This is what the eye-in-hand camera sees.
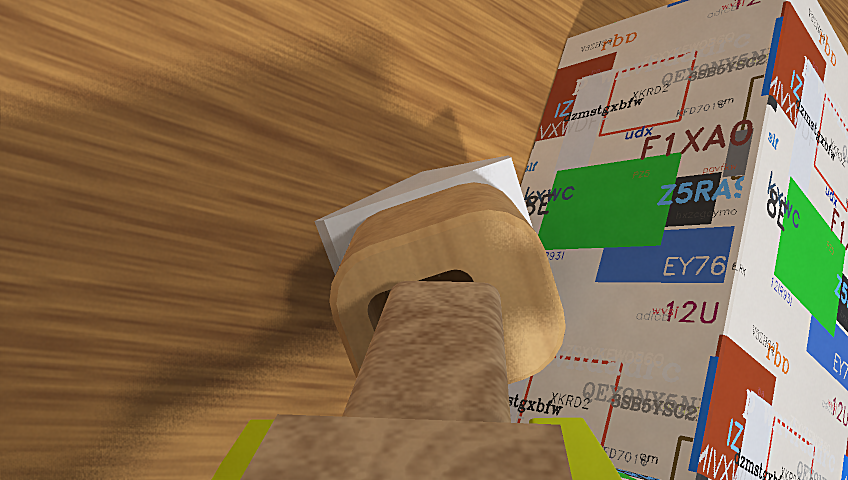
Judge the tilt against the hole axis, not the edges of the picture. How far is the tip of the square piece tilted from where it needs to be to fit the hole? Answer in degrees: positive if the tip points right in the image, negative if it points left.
+4.9°

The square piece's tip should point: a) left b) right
a

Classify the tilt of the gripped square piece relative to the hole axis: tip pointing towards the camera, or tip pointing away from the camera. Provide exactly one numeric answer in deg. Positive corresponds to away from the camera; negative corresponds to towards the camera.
-1.7

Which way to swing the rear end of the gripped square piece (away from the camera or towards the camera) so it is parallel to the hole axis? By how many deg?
1.7° towards

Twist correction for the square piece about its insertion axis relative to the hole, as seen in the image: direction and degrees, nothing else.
counterclockwise 18.3°

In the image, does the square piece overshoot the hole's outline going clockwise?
Yes.

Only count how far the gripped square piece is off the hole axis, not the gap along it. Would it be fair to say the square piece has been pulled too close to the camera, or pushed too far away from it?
pulled

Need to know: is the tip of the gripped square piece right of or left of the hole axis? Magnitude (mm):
2 mm right

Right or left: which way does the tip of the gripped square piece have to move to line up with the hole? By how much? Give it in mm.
2 mm left

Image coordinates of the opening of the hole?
[432, 331]

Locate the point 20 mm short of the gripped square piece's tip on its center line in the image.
[437, 388]

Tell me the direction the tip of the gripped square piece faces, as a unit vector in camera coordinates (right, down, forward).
[0.08, -0.26, 0.96]

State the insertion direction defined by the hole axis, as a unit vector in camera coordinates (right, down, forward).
[0.00, -0.23, 0.97]

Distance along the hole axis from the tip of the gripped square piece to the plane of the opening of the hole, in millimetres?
6 mm

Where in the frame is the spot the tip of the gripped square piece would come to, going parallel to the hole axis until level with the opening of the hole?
[443, 322]

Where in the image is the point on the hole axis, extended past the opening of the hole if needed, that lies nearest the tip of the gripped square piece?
[433, 343]
